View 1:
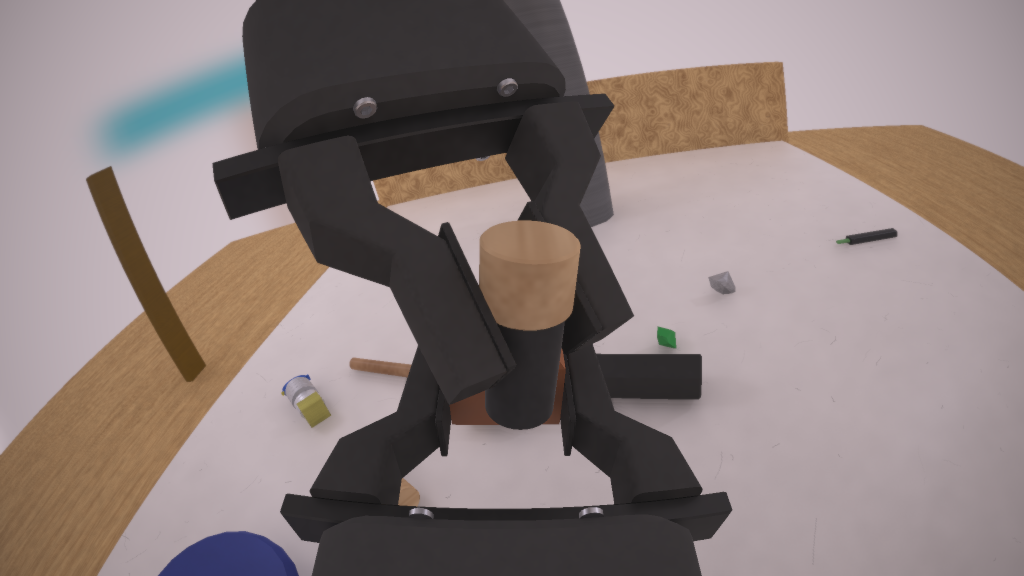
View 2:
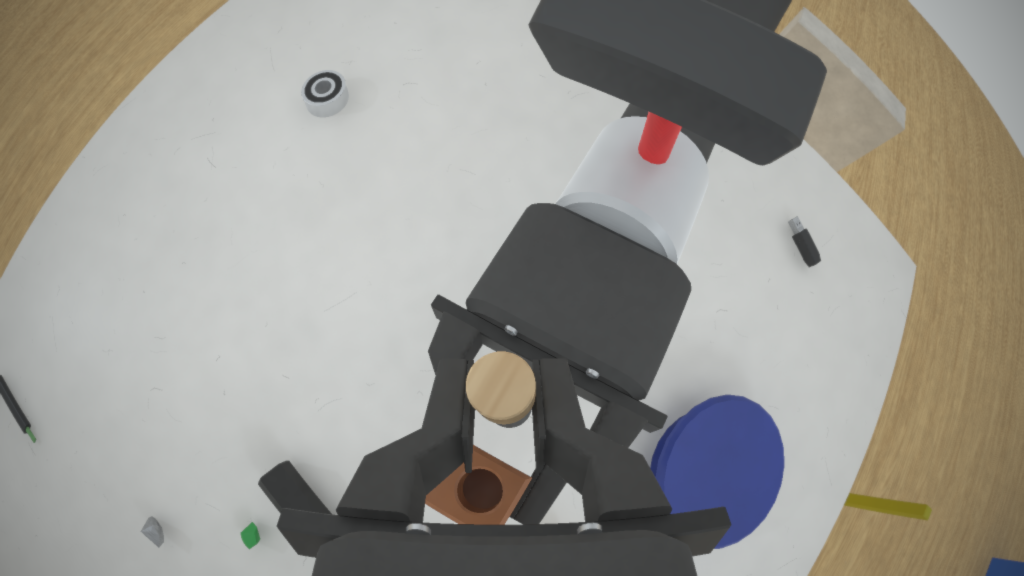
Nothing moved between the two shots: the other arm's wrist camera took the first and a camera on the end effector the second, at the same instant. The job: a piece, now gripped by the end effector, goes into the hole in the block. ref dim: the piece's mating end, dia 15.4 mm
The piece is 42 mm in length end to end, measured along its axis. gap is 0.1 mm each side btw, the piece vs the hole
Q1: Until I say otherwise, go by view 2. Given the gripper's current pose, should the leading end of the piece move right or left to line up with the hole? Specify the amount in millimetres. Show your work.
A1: Tip at (509, 406), hole at (479, 491)
Gap along the axis ≈ 2.4 mm
Pushed straight in, it lands at (509, 407)
Its miss has a component of 30.0 px right
Scale that way ≈ 2.93 px/mm
Offset = 30.0 / 2.93 = 10.2 mm
Answer: left, 10.2 mm
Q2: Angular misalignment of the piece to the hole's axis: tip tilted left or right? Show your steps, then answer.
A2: Tip at (509, 406)
30 mm back along its center line: (503, 392)
If it were straight, that would be at (508, 391)
The difference has a component of 4.4 px left
At about 3.6 px/mm, that's 4.4 / 3.6 = 1.2 mm
Its rear end leans asin(1.2 / 30) = 2° that way, so its tip points right
Answer: right
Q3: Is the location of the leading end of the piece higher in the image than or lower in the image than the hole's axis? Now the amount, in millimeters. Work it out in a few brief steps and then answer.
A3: Tip at (509, 406), hole at (479, 491)
Gap along the axis ≈ 2.4 mm
Pushed straight in, it lands at (509, 407)
Its miss has a component of 84.4 px up in the image
Scale that way ≈ 2.87 px/mm
Offset = 84.4 / 2.87 = 29.4 mm
Answer: higher, 29.4 mm
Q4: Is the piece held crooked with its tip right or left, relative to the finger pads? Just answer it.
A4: right
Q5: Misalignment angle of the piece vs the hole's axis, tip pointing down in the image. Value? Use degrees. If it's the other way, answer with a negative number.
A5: 0
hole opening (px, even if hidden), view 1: (496, 335)
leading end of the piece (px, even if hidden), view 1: (518, 408)
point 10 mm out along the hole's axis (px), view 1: (495, 305)
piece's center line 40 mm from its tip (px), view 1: (529, 247)
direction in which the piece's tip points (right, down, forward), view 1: [-0.03, 0.86, 0.51]
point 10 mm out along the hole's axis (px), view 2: (477, 492)
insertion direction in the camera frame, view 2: [0.02, 0.38, 0.93]
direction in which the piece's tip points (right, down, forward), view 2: [0.06, 0.37, 0.93]
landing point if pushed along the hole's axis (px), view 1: (518, 416)
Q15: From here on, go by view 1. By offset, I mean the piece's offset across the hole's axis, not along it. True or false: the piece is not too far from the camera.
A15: True
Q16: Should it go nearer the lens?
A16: No
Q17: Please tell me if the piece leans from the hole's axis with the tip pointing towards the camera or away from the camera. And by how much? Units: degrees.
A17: towards, 1°
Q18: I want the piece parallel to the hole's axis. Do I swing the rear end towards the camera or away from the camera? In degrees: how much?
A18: towards, 1°
